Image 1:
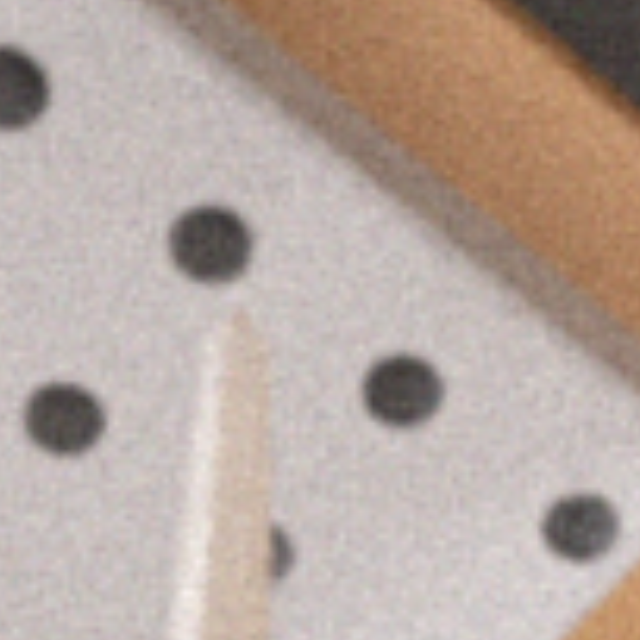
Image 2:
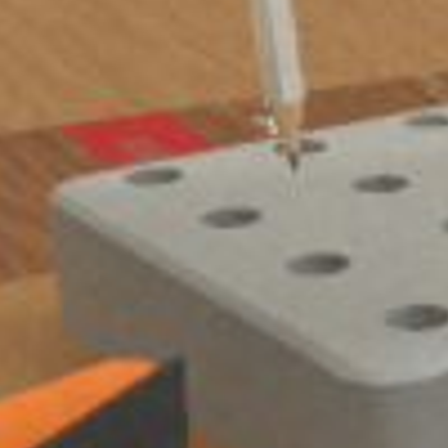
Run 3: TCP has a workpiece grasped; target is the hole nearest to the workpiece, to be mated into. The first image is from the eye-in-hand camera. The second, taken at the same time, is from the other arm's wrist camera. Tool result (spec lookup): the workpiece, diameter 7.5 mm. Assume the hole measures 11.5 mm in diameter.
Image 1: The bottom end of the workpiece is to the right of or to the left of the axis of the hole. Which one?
Right

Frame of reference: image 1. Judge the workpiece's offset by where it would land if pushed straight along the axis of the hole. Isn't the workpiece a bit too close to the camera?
No

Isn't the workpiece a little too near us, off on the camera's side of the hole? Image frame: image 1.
No

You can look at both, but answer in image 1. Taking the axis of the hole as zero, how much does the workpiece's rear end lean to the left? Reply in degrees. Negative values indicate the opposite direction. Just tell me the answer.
-2

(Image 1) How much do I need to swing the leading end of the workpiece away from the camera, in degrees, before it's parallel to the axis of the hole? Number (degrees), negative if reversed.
-6

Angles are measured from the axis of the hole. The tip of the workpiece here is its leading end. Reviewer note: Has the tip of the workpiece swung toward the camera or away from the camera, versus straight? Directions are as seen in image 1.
The tip has swung 6° away from the camera.
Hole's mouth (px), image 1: x=211, y=245
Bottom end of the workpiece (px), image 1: x=239, y=314
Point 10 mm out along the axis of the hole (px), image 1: x=203, y=272
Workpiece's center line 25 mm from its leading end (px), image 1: x=235, y=378
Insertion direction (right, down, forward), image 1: [-0.02, -0.39, 0.92]
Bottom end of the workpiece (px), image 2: x=295, y=169
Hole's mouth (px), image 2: x=318, y=264
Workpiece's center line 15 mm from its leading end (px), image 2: x=283, y=92
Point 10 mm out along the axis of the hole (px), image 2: x=316, y=212
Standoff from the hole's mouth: 16.7 mm
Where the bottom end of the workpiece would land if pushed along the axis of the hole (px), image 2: x=298, y=256
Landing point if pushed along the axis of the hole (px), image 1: x=249, y=268

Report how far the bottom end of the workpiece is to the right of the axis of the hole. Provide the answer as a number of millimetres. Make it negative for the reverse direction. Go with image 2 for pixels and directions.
-3.4

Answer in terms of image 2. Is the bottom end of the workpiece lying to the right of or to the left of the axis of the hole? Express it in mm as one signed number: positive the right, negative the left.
-3.4
